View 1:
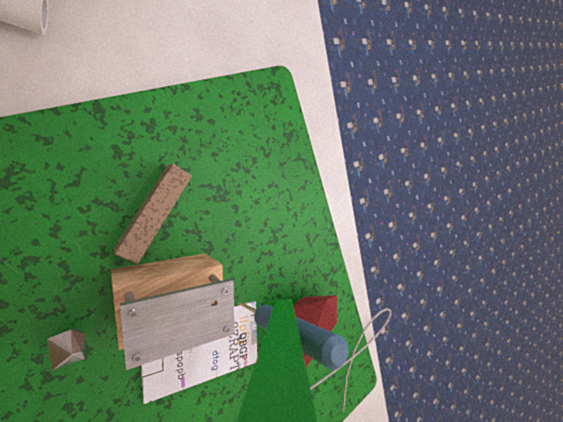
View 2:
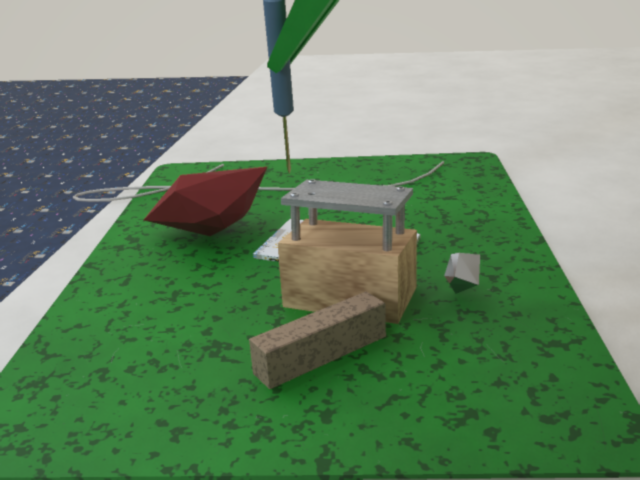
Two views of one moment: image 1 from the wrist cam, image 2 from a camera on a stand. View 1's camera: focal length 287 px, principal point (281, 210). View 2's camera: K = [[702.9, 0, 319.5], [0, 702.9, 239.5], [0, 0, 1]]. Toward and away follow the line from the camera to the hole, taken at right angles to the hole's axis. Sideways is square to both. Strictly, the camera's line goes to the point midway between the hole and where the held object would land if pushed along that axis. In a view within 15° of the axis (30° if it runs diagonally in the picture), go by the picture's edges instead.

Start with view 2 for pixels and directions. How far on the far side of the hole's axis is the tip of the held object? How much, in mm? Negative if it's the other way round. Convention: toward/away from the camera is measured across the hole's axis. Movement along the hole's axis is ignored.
3.0
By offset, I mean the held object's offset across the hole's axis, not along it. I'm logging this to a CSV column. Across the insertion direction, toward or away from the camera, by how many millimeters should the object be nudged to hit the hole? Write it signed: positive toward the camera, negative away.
3.0
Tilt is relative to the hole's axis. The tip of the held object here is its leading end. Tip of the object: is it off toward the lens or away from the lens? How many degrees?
Away from the lens, 16°
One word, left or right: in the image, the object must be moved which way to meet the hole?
right
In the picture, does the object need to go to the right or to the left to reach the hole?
It needs to go to the right.
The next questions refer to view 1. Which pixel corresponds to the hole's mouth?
(214, 303)
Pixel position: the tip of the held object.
(239, 303)
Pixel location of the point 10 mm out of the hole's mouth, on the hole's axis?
(220, 310)
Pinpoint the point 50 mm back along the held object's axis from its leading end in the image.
(275, 321)
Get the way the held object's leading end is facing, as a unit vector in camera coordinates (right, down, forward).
[-0.45, 0.12, 0.88]
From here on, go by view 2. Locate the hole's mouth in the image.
(311, 193)
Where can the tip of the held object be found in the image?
(289, 173)
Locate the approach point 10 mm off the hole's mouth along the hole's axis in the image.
(311, 175)
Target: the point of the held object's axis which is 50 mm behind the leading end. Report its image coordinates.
(281, 87)
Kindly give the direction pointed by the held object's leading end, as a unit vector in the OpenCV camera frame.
[0.05, 0.80, 0.59]
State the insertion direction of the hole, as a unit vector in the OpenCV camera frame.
[0.02, 0.93, 0.36]
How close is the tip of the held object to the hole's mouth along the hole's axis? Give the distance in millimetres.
10.6 mm
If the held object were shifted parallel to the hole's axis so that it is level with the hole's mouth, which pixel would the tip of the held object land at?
(290, 192)
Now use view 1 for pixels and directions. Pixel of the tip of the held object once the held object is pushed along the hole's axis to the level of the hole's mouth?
(232, 296)
